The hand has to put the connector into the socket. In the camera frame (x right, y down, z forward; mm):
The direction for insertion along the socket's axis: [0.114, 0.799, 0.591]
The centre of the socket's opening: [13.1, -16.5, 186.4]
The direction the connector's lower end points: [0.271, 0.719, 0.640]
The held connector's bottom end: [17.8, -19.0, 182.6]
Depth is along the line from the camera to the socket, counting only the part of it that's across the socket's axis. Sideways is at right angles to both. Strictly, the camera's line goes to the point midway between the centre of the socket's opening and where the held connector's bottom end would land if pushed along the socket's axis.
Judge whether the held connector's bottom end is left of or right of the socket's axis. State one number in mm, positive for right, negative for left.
+5.2

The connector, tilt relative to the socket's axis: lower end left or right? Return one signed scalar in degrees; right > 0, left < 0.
+9

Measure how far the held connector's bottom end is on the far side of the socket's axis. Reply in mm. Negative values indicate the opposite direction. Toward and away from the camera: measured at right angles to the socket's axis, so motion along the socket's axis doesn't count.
-1.5

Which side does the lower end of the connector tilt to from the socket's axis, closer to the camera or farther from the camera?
Farther
